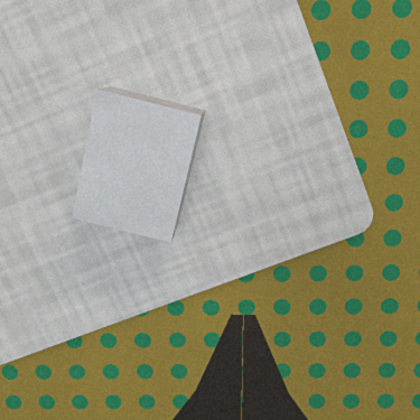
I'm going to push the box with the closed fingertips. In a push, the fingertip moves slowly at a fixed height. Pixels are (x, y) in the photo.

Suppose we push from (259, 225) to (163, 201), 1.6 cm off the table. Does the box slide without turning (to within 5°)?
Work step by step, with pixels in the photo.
In the photo, it goes mostly left.
The center of mass is at (140, 162).
The push's line passes below the center of mass.
Pushing left, below the center of mass, turns it clockwise.
Answer: No
